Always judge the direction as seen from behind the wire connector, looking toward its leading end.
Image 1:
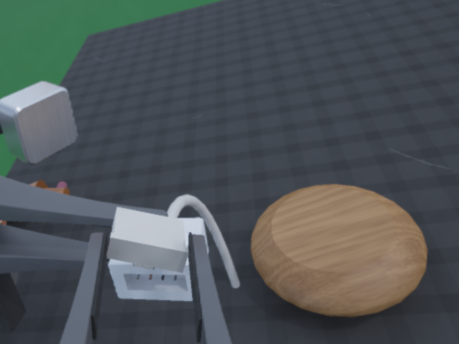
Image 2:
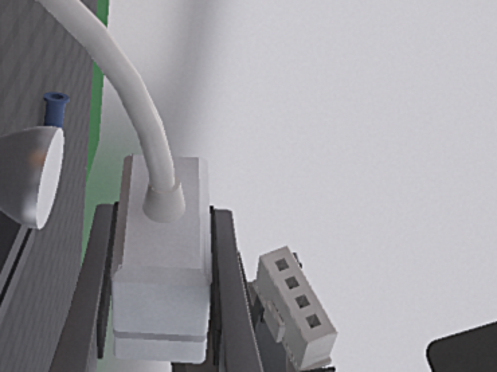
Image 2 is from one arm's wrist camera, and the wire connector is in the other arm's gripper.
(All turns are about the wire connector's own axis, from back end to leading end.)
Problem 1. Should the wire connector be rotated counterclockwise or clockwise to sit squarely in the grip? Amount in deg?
13° counterclockwise
